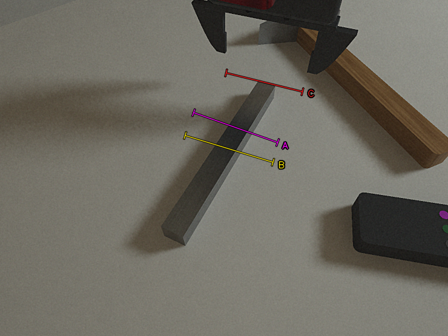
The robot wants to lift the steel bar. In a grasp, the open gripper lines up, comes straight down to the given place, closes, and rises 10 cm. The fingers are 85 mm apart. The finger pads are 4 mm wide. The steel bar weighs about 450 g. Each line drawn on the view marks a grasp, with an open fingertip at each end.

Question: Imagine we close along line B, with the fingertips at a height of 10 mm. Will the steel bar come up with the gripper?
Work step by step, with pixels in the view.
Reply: Open fingertips: (185, 135) and (272, 162)
Way in: clear.
The fingers overlap it by 6 mm from their tips.
Width at the pads: 18 mm
Once gripped, the pads press on it head-on.
Weight: about 450 g
Center of mass: (227, 150), 1 mm horizontally from the middle of where it's gripped
The pads can hold that.
Answer: Yes
